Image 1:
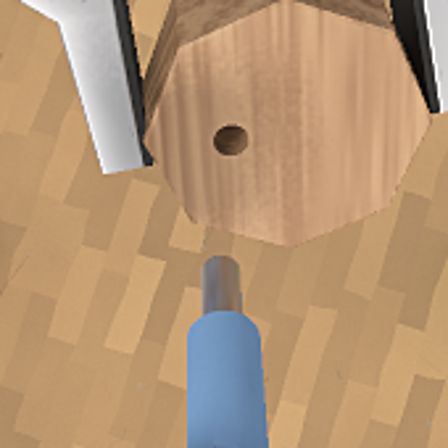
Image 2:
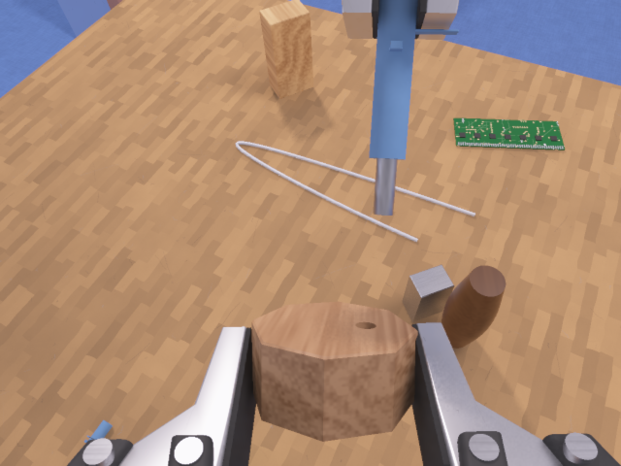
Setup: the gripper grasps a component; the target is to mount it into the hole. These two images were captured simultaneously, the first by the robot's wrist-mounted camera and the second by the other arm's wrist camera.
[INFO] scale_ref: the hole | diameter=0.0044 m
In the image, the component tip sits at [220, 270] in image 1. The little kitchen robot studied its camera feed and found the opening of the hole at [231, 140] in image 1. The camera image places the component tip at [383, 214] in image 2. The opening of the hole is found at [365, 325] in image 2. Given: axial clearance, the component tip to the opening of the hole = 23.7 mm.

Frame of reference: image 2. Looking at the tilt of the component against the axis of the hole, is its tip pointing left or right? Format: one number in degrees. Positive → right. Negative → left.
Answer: -2
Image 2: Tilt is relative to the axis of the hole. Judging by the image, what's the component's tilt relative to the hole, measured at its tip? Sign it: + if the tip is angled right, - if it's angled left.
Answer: -2°
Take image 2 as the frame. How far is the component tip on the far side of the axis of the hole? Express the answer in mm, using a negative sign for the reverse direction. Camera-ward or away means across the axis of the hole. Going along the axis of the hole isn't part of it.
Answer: +1.8
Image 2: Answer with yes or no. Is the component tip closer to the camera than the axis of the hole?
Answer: No
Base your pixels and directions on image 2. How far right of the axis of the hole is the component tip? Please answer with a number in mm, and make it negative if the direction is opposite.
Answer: +2.8
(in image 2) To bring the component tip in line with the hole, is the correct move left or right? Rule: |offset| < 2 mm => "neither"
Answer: Left
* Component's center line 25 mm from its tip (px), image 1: [227, 434]
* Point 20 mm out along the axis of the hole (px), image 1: [243, 235]
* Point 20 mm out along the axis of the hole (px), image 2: [368, 232]
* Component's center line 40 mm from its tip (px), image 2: [397, 12]
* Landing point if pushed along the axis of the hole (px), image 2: [379, 323]
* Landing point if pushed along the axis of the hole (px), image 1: [209, 154]
